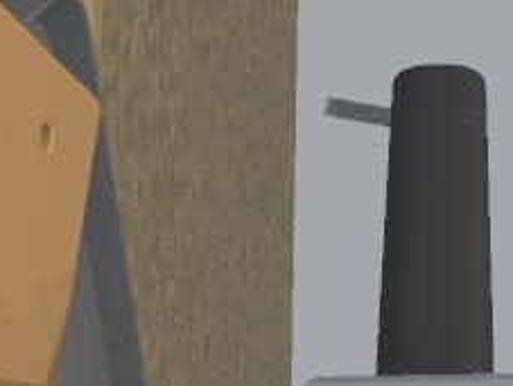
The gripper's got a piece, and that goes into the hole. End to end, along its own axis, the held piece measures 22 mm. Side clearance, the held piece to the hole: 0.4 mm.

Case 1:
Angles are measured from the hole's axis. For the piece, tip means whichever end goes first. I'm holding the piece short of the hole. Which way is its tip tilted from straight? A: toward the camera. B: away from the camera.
A
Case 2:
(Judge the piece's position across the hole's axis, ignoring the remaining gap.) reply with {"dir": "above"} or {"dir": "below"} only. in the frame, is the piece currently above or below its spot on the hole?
{"dir": "above"}
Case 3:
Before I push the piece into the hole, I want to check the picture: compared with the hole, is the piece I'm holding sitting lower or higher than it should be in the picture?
higher
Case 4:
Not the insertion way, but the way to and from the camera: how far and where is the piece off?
4.1 mm too far from the camera
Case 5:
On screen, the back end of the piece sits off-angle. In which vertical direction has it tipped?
Down
